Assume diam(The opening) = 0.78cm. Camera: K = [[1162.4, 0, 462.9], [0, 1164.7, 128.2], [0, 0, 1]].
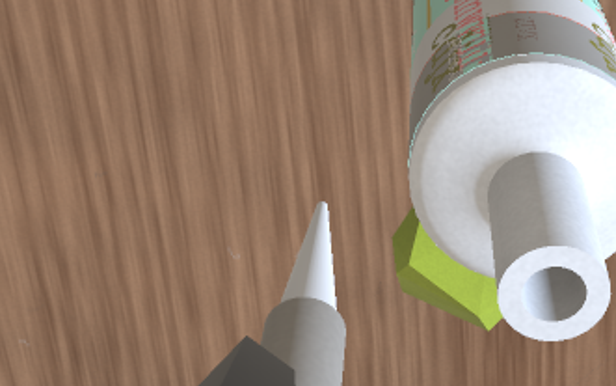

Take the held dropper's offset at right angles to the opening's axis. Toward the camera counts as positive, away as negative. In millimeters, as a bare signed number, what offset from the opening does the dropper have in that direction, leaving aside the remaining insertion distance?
14
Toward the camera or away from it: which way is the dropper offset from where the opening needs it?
Toward
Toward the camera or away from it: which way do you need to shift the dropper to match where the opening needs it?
Away
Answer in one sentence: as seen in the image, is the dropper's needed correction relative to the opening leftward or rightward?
Its needed correction is rightward.
